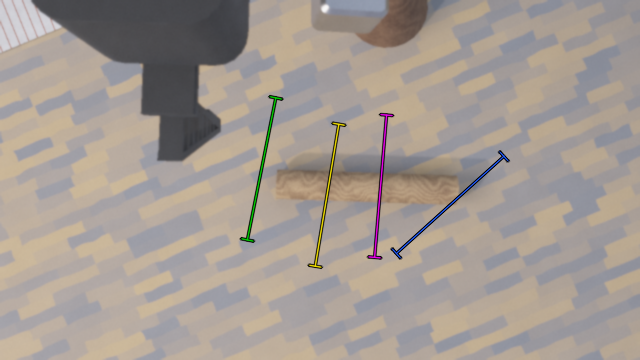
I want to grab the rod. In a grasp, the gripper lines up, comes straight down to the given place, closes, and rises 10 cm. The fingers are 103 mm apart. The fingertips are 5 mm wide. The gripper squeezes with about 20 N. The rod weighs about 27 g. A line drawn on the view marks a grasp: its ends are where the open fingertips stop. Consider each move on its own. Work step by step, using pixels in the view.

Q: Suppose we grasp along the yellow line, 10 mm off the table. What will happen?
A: Open fingertips: [315, 266] and [338, 124]
Way in: clear.
The fingers overlap it by 11 mm from their tips.
Width at the pads: 21 mm
Once gripped, the pads press on it about 10° from head-on.
Weight: about 27 g
Center of mass: [366, 187], 27 mm horizontally from the middle of where it's gripped
The pads can hold that.
Answer: It's held firmly, and lifts cleanly.

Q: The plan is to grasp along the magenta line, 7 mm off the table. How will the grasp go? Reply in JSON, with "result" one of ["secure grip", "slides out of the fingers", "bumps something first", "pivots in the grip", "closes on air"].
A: Open fingertips: [374, 257] and [386, 115]
Way in: clear.
The fingers overlap it by 15 mm from their tips.
Width at the pads: 20 mm
Once gripped, the pads press on it head-on.
Weight: about 27 g
Center of mass: [366, 187], 10 mm horizontally from the middle of where it's gripped
The pads can hold that.
Answer: {"result": "secure grip"}
